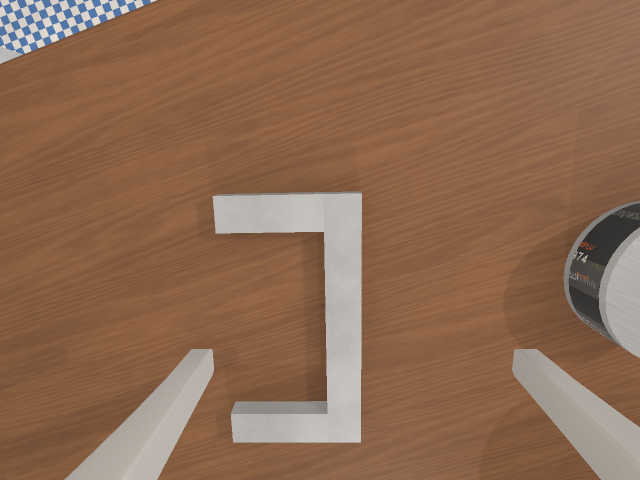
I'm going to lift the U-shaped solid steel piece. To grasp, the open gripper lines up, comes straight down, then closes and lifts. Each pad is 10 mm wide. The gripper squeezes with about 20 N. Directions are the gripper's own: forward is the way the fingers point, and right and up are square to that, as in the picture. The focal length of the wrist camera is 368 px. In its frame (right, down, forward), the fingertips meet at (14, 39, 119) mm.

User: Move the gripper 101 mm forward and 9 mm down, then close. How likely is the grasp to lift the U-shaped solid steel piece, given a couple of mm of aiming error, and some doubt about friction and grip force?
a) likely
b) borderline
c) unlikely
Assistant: b

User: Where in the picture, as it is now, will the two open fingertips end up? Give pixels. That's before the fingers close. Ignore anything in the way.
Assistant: (265, 284) and (428, 283)

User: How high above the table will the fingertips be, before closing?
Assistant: 8 mm

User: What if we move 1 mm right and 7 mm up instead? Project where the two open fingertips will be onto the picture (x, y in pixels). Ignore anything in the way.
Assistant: (214, 339) and (518, 339)

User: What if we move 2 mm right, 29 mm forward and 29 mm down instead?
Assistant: (244, 385) and (476, 385)
